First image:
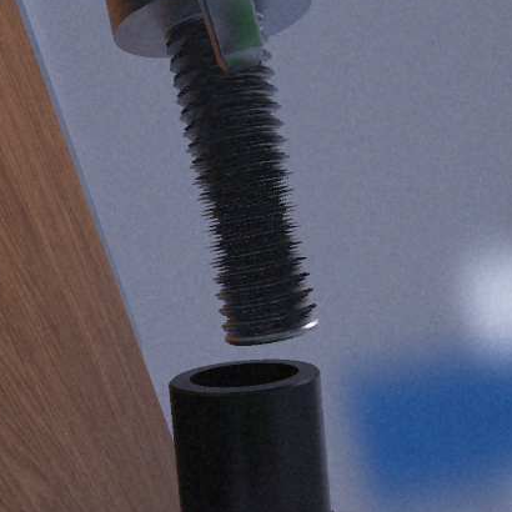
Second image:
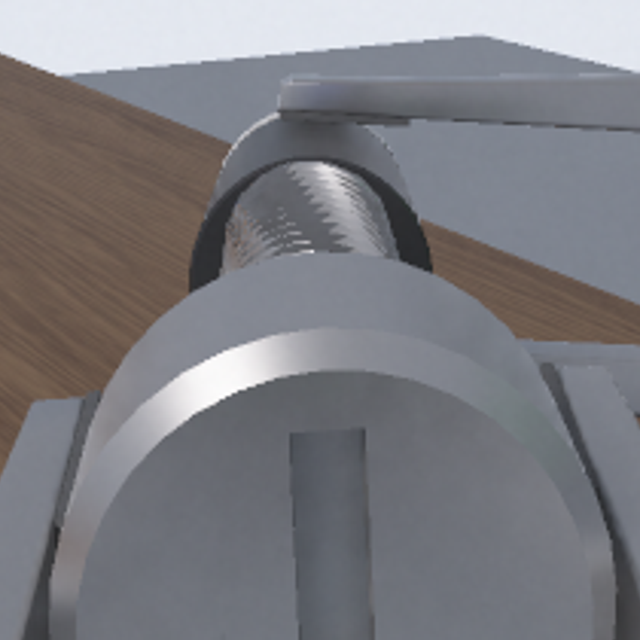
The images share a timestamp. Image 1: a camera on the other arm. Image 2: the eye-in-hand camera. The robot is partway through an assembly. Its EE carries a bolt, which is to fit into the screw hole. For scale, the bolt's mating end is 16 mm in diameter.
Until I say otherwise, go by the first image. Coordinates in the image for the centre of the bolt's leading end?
(272, 333)

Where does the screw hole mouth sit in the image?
(244, 374)

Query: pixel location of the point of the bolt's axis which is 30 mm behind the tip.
(236, 146)

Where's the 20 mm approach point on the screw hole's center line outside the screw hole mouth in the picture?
(233, 248)

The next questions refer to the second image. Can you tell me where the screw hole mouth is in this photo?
(311, 280)

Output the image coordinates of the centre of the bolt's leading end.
(307, 240)

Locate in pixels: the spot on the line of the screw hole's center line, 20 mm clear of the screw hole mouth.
(311, 337)

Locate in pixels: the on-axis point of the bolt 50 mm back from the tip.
(327, 506)

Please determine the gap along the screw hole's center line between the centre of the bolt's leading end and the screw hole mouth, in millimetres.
5.9 mm

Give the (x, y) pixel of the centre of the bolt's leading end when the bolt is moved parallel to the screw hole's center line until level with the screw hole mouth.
(307, 227)

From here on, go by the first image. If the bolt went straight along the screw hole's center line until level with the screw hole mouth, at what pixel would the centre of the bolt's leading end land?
(275, 370)

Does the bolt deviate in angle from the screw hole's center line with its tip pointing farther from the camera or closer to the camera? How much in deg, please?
farther, 2°

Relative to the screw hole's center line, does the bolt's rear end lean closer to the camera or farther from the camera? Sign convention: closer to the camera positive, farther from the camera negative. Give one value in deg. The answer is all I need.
2

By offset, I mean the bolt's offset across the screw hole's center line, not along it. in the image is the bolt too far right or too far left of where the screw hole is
too far right

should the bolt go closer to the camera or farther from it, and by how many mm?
closer to the camera, 0.8 mm

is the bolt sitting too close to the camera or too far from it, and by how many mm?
too far from the camera, 0.8 mm

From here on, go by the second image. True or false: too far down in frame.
False

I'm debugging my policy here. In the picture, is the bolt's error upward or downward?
Upward
